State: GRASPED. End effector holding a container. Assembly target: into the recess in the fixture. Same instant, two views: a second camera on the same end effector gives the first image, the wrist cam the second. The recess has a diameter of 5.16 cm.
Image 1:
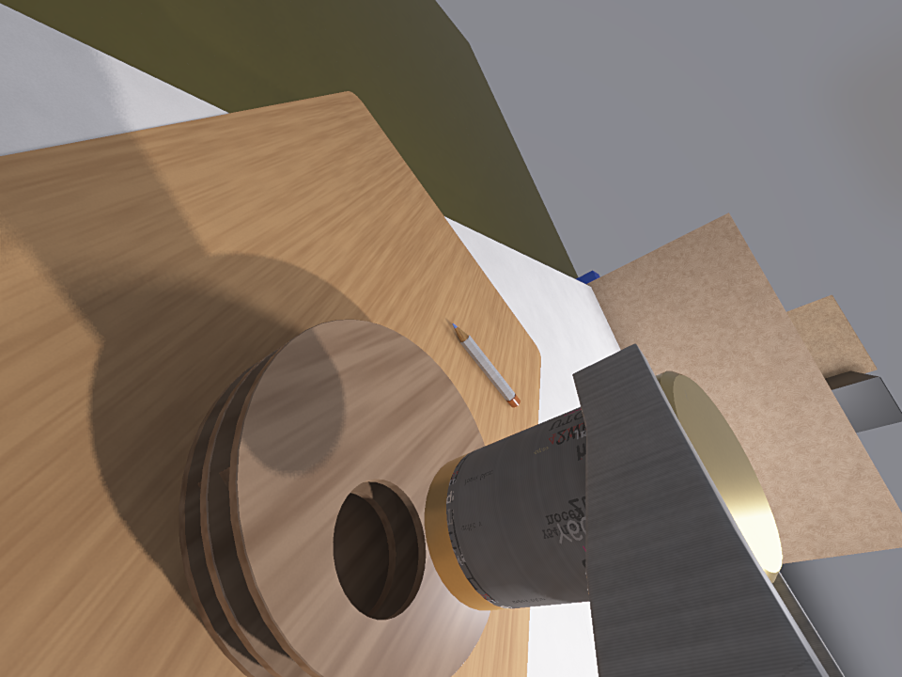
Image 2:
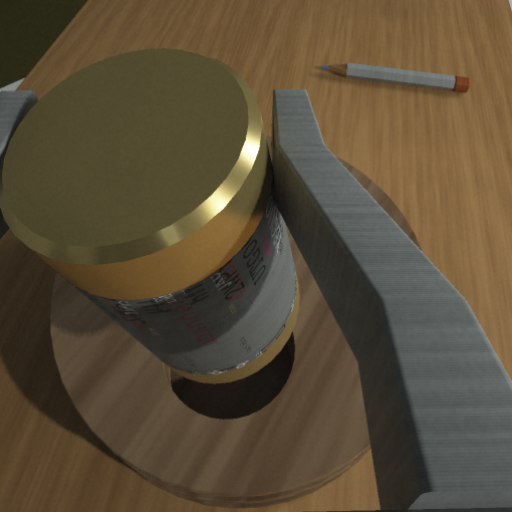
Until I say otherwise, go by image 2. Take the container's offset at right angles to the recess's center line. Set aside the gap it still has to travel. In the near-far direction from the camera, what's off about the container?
It's too near the camera.

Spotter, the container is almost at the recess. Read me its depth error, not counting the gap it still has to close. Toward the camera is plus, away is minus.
+2.6 mm

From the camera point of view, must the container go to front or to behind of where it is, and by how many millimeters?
To behind, 2.6 mm

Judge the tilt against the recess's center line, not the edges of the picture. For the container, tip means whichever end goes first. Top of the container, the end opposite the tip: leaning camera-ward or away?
Camera-ward

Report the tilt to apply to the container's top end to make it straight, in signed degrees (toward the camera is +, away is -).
-3°

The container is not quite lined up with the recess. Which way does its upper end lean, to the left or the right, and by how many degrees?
To the left, 9°

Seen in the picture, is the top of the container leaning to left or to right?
left
